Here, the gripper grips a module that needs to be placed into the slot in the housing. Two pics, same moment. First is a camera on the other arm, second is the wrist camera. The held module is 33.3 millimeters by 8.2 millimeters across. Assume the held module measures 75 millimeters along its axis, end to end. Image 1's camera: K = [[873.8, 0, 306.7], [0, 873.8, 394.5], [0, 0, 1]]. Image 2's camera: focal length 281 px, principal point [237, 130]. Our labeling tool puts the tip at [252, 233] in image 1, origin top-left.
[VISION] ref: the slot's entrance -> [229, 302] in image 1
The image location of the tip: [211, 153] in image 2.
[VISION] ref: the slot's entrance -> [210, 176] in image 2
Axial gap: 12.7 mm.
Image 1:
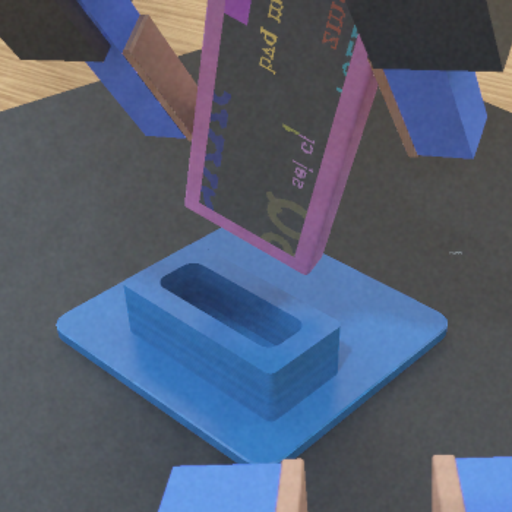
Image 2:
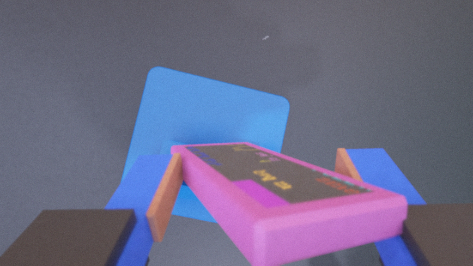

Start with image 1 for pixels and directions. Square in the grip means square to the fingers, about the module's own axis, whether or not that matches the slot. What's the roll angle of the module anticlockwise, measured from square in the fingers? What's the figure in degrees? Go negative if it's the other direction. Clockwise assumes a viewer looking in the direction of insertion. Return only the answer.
-4

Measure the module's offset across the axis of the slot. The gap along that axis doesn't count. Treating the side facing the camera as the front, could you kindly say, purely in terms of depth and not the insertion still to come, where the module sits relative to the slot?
Behind it

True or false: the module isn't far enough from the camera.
False

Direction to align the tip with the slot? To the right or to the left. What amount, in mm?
Left, 6 mm

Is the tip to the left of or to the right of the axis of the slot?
Right

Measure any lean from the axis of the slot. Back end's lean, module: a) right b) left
a

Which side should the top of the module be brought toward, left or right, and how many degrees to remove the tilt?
Left, 9°

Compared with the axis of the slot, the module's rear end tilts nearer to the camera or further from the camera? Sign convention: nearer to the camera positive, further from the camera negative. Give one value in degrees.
17

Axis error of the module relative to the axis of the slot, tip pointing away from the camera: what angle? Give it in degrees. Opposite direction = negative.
17

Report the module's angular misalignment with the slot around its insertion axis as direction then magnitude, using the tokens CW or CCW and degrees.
CCW 14

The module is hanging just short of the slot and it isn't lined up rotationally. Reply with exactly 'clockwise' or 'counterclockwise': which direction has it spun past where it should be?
counterclockwise
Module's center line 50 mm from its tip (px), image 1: [291, 53]
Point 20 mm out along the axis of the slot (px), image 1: [225, 228]
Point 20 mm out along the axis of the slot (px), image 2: [211, 182]
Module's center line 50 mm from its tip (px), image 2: [271, 188]
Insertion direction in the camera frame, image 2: [-0.11, 0.05, 0.99]
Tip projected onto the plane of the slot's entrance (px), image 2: [210, 152]
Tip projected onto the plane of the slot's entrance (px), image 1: [253, 278]
